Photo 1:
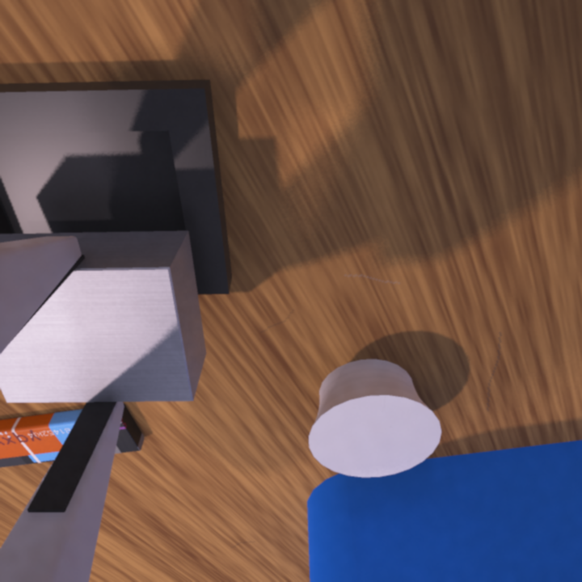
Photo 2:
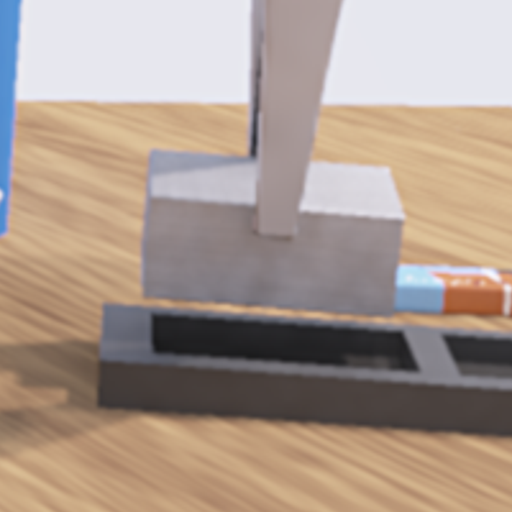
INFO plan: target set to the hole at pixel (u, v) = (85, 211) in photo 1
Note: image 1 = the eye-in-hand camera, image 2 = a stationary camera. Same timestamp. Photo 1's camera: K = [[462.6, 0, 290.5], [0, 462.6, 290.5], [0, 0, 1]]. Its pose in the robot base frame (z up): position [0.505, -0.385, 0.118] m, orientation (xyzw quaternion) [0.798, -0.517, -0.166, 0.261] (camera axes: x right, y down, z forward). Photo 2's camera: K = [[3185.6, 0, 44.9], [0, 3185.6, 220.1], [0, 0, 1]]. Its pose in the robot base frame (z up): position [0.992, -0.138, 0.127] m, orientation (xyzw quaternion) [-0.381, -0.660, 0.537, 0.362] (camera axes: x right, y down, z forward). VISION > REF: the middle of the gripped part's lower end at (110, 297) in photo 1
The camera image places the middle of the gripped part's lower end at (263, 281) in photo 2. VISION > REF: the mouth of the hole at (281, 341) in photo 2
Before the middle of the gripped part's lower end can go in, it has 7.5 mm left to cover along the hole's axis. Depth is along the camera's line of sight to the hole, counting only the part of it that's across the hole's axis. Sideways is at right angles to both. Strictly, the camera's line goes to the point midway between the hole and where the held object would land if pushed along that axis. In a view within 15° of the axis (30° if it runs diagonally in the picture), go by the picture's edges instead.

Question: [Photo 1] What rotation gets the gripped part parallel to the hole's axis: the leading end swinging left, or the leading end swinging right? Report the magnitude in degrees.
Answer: left, 4°
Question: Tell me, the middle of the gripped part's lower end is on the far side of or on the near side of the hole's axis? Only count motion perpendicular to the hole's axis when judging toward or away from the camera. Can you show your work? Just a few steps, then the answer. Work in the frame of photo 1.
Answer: Photo 1: leading end at (110, 297), hole at (85, 211)
Photo 2: leading end at (263, 281), hole at (281, 341)
Let g be the gap along the axis, d the offset away from photo 1's camera, and s the offset to the right in photo 1
s ≈ 16.5 mm
In photo 1 it looks 15.3 mm out along the axis: 0.57 g + 0.82 d - 0.09 s = 15.3
In photo 2 it looks 11.6 mm out along the axis: 0.98 g + 0.16 d + 0.11 s = 11.6
Solving: g = 7.5 mm, d = 15.3 mm
=> far side
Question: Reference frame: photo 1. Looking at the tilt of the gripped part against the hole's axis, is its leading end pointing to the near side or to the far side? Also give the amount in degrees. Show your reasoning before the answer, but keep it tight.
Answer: If it were straight, the gripped part would be seen about 42° from end-on
It's seen about 38° from end-on
Its rear end leans 42 - 38 = 4° to the near side, so its leading end points to the far side
=> far side, 4°
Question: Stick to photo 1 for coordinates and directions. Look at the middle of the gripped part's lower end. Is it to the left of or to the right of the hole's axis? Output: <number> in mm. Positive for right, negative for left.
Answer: 16.5
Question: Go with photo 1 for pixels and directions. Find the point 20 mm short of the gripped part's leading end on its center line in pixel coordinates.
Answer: (80, 341)
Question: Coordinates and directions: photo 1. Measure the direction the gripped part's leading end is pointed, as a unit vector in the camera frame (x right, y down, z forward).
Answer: [0.01, -0.51, 0.86]
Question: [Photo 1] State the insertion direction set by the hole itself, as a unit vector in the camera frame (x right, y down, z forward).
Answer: [0.00, -0.59, 0.81]
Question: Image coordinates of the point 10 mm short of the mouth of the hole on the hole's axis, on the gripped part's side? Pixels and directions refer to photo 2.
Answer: (285, 290)
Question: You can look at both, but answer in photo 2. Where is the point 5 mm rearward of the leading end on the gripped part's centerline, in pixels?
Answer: (265, 257)
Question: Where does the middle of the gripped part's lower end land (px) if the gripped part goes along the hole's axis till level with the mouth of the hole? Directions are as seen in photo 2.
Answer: (260, 318)
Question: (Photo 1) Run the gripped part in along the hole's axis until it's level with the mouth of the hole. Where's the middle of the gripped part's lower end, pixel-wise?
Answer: (118, 281)
